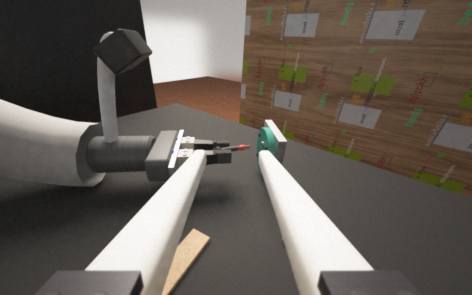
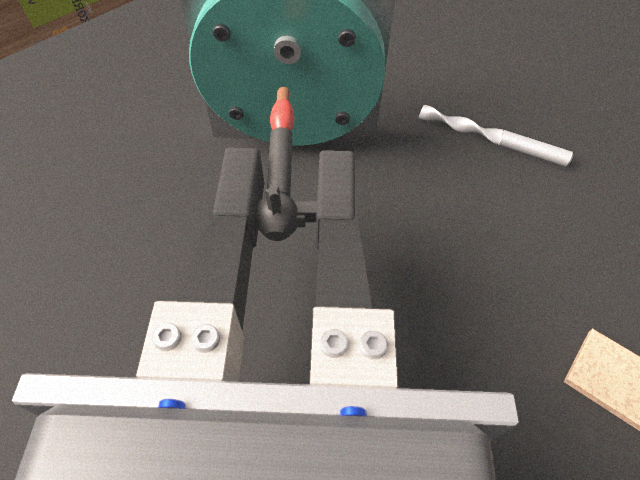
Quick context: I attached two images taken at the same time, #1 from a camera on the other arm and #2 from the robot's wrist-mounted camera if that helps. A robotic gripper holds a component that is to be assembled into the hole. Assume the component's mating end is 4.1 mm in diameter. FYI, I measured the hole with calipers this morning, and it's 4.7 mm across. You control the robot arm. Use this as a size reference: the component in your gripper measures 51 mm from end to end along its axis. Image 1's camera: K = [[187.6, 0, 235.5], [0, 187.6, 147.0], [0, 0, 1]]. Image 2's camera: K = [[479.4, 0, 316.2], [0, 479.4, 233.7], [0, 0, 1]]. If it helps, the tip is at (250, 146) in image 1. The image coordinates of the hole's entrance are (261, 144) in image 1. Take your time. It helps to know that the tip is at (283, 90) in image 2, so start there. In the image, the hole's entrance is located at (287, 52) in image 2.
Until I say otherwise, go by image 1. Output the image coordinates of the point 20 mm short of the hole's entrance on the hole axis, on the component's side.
(247, 144)
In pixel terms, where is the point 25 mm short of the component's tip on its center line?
(231, 149)
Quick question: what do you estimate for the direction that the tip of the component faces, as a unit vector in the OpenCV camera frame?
[0.99, -0.13, 0.11]
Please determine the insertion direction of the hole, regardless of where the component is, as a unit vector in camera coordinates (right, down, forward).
[0.99, -0.01, 0.11]
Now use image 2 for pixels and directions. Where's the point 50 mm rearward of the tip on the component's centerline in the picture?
(276, 233)
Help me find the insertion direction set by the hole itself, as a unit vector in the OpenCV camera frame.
[0.07, -0.83, 0.56]
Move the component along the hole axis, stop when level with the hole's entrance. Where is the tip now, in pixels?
(288, 59)
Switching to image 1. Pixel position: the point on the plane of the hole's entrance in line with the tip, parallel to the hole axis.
(261, 146)
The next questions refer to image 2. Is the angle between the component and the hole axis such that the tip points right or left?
left
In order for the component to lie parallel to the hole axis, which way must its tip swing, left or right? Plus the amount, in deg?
right, 5°
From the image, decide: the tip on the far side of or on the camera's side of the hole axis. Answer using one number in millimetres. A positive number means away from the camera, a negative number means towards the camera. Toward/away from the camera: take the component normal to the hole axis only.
2.5
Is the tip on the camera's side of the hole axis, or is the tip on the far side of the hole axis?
far side
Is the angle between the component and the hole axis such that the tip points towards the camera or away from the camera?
towards
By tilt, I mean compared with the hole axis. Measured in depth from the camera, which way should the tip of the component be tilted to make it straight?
Away from the camera
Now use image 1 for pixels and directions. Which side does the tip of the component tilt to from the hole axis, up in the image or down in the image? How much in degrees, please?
up, 7°
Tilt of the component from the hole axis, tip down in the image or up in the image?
up
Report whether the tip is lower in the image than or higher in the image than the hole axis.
lower
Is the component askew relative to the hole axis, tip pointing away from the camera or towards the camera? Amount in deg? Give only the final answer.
0°
